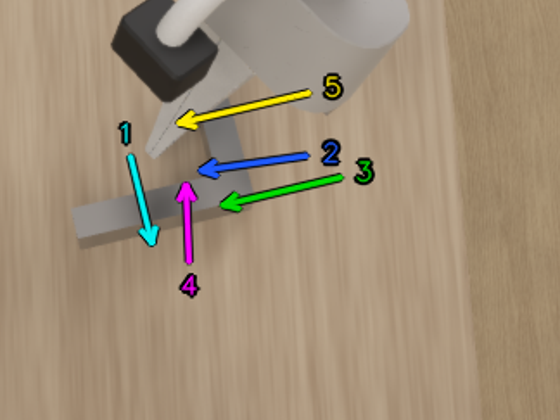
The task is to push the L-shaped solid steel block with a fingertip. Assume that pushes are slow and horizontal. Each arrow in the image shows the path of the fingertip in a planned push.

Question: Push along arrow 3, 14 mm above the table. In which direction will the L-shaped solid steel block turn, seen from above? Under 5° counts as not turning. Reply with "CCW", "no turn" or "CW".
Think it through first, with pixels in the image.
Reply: The push goes from (340, 177) to (223, 204).
In the image, it goes mostly left.
The center of mass is at (184, 172).
The push's line passes below the center of mass.
Pushing left, below the center of mass, turns it clockwise.
Answer: CW
